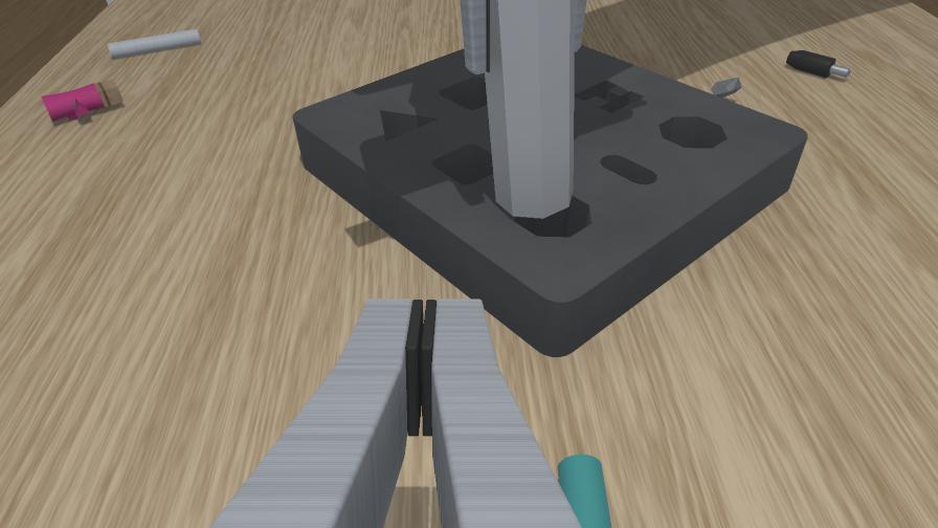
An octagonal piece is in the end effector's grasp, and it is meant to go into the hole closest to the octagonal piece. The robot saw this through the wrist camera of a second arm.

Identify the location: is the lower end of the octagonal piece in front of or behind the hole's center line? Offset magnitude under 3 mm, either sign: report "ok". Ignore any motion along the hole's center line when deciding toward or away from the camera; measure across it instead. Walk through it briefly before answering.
Tip at [534, 197], hole at [552, 213]
Gap along the axis ≈ 2.2 mm
Pushed straight in, it lands at [534, 202]
Its miss has a component of 10.5 px away from the viewer
Scale that way ≈ 1.45 px/mm
Offset = 10.5 / 1.45 = 7.2 mm
=> Behind
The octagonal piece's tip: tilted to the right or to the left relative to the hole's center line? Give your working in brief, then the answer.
Tip at [534, 197]
50 mm back along its center line: [530, 82]
If it were straight, that would be at [540, 82]
The difference has a component of 10.3 px to the left
At about 2.81 px/mm, that's 10.3 / 2.81 = 3.7 mm
Its tail end leans asin(3.7 / 50) = 4° that way, so its tip points to the right
=> Right
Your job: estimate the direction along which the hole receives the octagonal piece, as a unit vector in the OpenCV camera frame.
[0.02, 0.76, 0.65]
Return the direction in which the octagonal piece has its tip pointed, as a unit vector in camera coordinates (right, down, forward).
[0.10, 0.75, 0.65]
